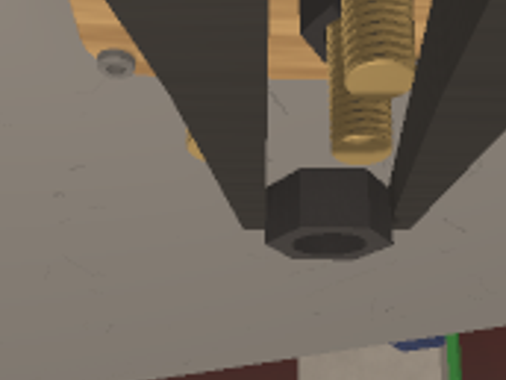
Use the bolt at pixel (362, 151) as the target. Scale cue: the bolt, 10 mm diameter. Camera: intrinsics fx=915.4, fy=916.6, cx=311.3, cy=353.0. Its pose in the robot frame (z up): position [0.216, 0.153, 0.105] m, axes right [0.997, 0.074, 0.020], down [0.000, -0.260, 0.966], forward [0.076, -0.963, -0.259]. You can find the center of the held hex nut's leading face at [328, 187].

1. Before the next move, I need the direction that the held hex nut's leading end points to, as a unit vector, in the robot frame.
[0.00, 0.09, -1.00]
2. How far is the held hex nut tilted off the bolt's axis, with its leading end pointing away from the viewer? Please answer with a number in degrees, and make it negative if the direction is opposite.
-5.2
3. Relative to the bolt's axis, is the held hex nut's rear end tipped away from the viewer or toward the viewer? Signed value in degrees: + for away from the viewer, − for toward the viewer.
5.2
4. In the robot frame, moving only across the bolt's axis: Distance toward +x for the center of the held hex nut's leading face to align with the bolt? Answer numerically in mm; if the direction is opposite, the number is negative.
6.0
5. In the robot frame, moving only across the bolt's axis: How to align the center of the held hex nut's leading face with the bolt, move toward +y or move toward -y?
-y
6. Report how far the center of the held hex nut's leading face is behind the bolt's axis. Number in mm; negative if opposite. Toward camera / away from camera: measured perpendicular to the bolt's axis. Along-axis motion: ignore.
-6.7
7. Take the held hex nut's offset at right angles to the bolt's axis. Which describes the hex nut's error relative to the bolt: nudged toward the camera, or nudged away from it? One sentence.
It's nudged toward the camera.
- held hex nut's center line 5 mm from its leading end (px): [328, 221]
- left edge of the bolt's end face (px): [330, 153]
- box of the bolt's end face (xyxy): [330, 136, 393, 166]
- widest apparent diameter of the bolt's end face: 62 px
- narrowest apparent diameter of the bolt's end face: 29 px
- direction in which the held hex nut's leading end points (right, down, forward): [-0.02, -0.99, 0.17]
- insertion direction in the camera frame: [-0.02, -0.97, 0.26]
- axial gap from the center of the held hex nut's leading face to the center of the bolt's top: 8.9 mm
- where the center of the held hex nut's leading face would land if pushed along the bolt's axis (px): [326, 131]
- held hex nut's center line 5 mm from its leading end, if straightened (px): [329, 219]
